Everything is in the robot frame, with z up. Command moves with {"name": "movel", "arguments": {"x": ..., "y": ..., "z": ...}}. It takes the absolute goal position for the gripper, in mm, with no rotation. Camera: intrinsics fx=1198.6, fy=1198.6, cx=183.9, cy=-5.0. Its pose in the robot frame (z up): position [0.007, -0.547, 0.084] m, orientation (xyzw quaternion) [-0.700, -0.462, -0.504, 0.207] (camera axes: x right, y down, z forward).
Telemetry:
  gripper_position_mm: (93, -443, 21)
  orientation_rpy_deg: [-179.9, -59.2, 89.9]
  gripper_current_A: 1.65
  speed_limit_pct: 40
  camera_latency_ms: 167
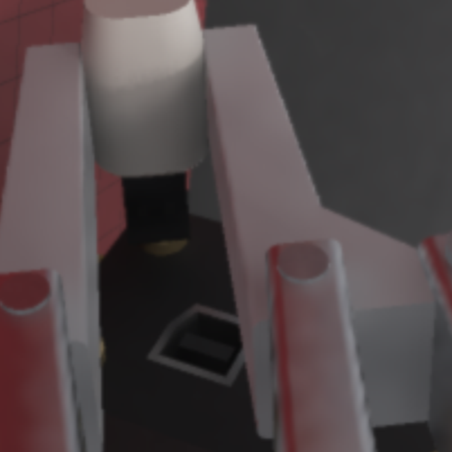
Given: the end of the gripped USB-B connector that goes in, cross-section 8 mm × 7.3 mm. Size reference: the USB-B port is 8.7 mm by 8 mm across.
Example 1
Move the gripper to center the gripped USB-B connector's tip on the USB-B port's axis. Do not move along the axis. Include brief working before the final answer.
Now at (93, -443, 21)
Move by (0, -13, 13)
x: 93 + 0 = 93
y: -443 - 13 = -456
z: 21 + 13 = 34
Final answer: {"name": "movel", "arguments": {"x": 93, "y": -456, "z": 34}}
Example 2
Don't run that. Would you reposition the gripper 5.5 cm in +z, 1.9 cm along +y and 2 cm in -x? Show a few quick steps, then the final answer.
Now at (93, -443, 21)
Move by (-20, 19, 55)
x: 93 - 20 = 73
y: -443 + 19 = -424
z: 21 + 55 = 76
Final answer: {"name": "movel", "arguments": {"x": 73, "y": -424, "z": 76}}
